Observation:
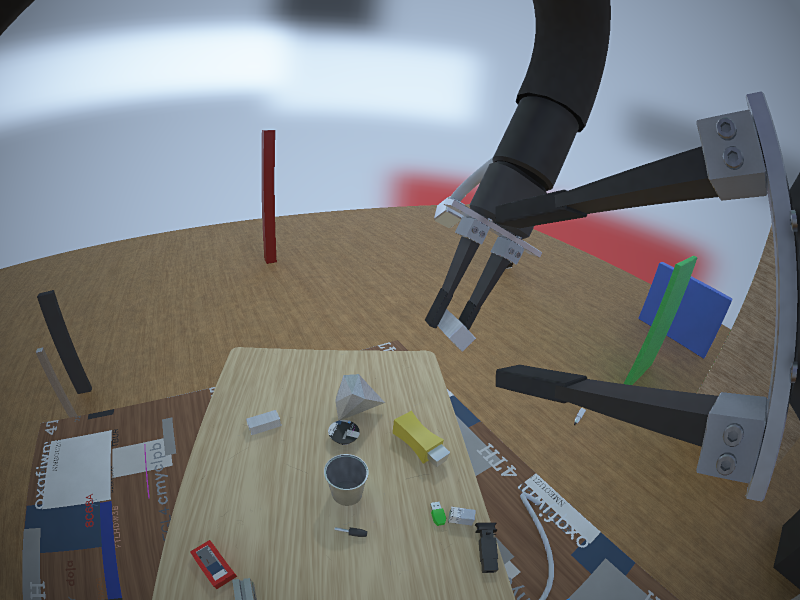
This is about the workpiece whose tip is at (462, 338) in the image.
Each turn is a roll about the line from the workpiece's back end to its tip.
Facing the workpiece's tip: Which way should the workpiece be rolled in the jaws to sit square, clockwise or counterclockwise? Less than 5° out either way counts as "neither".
Counterclockwise
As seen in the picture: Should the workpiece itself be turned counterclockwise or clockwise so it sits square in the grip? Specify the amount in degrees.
Counterclockwise, 21°
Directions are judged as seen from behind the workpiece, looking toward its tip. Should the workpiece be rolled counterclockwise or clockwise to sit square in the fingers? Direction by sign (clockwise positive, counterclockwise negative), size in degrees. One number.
21
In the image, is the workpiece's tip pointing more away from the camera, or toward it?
Toward
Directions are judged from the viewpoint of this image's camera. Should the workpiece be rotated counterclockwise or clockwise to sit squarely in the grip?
Counterclockwise
